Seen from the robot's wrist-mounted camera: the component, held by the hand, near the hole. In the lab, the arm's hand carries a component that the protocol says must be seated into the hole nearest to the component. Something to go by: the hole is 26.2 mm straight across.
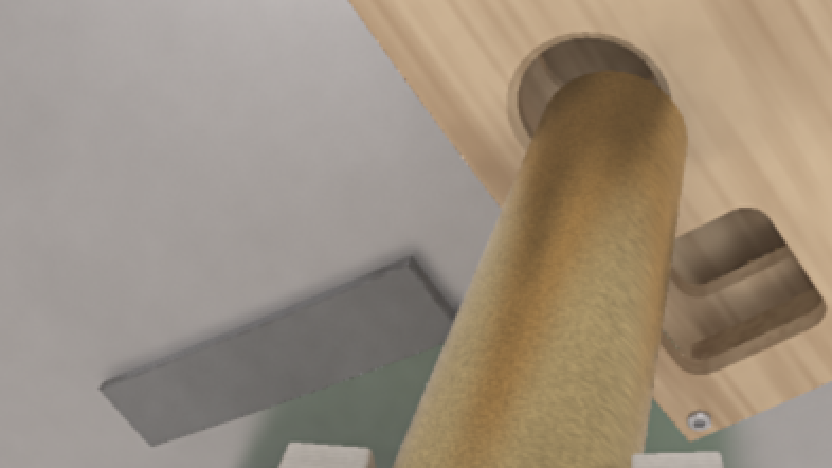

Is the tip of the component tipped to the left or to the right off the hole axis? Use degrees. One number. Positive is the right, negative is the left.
4
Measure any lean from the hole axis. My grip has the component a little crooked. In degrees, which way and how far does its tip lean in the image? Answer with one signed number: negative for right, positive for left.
-4°
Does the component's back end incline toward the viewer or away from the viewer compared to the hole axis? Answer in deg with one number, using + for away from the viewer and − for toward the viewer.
0
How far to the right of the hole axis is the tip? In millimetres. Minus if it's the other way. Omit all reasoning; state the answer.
5
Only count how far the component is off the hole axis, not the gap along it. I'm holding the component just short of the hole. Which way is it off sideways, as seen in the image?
Right.
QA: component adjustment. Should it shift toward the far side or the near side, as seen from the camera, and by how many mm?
Near side, 2 mm
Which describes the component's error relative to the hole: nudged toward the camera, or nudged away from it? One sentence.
It's nudged away from the camera.
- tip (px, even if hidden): (614, 133)
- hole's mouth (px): (589, 109)
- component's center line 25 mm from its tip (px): (593, 208)
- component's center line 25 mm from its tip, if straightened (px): (605, 210)
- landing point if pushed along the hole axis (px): (616, 121)
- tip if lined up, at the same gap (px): (587, 121)
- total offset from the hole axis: 5 mm
